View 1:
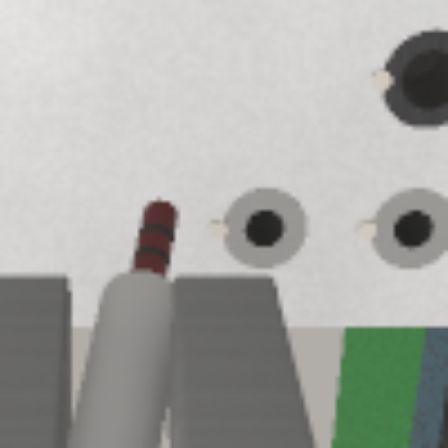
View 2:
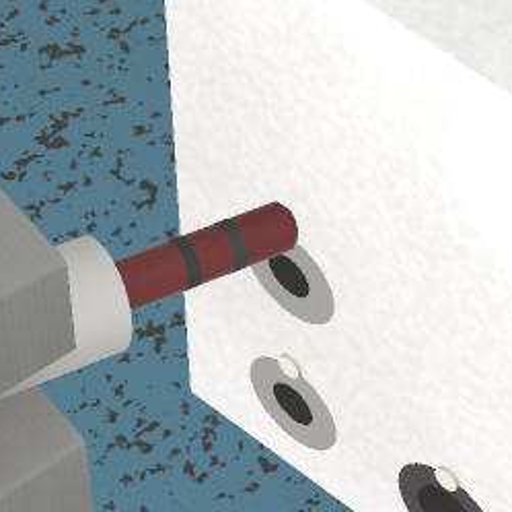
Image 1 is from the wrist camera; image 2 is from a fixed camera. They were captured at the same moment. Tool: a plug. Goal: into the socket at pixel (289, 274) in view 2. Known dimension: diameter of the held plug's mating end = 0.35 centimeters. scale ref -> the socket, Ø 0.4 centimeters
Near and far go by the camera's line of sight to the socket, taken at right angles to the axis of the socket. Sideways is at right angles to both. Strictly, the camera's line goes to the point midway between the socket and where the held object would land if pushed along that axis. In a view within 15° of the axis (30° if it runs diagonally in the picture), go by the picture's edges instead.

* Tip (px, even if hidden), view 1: (161, 211)
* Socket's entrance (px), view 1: (264, 228)
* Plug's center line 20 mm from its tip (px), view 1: (133, 346)
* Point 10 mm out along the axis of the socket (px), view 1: (272, 266)
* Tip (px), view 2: (288, 223)
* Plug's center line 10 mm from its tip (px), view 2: (157, 272)
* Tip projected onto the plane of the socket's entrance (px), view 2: (317, 198)
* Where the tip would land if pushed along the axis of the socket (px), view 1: (160, 201)
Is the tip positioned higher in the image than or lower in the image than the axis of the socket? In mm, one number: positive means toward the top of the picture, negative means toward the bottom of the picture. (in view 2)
2.7
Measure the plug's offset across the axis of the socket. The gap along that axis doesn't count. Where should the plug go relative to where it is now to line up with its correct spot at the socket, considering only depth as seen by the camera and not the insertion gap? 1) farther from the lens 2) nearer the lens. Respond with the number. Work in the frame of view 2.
1
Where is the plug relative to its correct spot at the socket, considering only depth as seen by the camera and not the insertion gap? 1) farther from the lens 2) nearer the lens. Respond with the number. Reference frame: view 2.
2
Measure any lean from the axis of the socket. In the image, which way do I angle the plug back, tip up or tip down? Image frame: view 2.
Tip up
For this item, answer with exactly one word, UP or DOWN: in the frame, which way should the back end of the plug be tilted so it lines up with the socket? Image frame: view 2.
DOWN
